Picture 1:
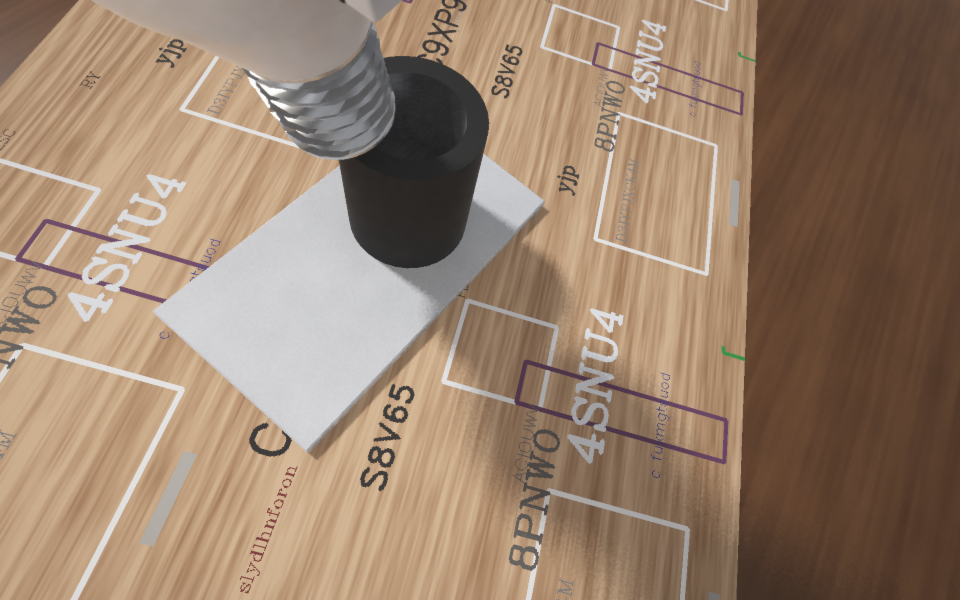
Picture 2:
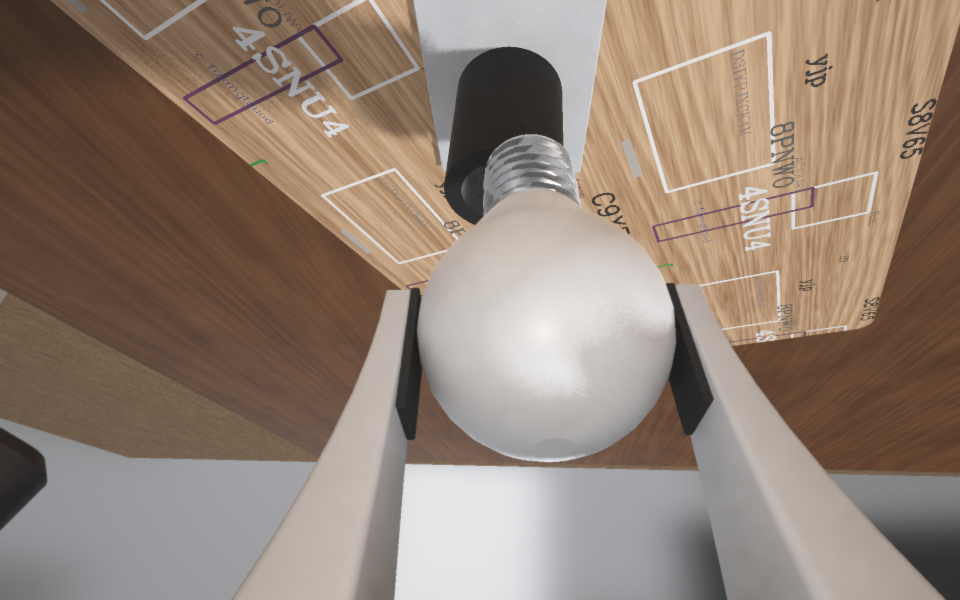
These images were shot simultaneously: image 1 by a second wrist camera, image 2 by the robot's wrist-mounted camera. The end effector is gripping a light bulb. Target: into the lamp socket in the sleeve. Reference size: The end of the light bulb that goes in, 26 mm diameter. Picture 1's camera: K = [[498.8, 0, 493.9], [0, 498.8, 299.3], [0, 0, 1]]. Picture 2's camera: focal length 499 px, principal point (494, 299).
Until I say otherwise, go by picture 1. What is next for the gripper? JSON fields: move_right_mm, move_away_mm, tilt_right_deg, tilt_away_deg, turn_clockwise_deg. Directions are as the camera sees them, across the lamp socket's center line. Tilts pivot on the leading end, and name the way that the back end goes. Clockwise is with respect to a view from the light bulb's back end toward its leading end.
{"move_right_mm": 16.5, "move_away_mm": 5.5, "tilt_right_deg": 11, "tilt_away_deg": 5, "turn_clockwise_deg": 0}

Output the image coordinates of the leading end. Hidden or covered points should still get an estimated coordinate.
(340, 112)

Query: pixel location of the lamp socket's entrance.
(412, 114)

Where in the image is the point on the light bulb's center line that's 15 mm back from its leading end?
(318, 64)

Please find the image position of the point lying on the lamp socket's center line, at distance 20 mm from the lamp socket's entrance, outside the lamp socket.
(414, 47)

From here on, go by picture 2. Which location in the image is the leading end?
(528, 172)

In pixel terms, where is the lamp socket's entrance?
(504, 193)

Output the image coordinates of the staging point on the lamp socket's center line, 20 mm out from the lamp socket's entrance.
(501, 244)

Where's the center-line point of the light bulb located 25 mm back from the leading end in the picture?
(533, 229)

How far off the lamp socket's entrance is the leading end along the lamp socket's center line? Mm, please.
6 mm

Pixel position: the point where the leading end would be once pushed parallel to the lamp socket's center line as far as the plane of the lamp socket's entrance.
(528, 157)

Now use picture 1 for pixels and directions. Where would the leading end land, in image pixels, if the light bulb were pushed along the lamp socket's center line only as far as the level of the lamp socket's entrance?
(343, 131)
